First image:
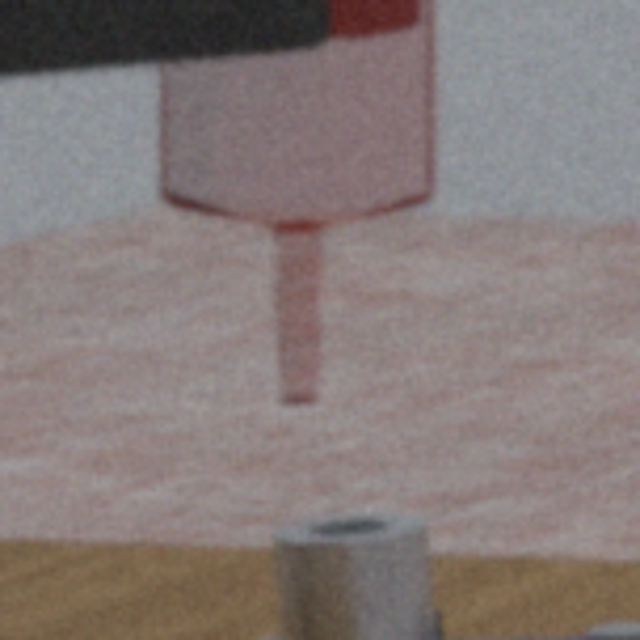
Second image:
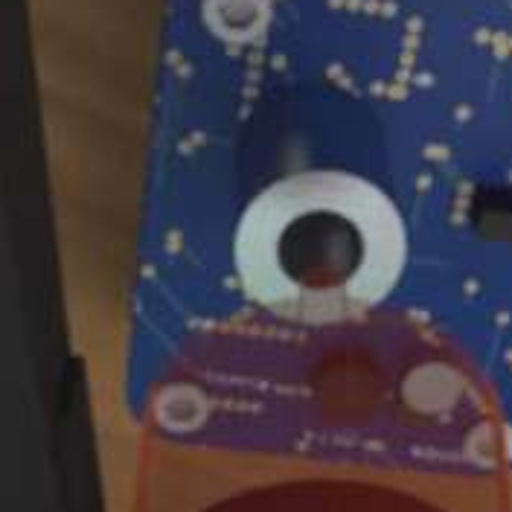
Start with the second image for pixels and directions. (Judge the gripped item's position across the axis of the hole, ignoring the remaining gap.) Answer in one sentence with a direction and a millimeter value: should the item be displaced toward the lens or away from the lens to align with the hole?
It should be displaced 3.6 mm away from the lens.
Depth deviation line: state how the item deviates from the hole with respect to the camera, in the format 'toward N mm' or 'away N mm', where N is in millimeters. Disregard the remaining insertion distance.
toward 3.6 mm
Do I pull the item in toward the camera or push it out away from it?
Push it out away from the camera, 3.6 mm.
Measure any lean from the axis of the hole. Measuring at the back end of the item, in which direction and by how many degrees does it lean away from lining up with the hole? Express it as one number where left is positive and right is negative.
+3.2°
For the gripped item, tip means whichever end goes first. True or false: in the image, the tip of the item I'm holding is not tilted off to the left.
True
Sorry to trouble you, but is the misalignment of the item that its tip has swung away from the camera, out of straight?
No
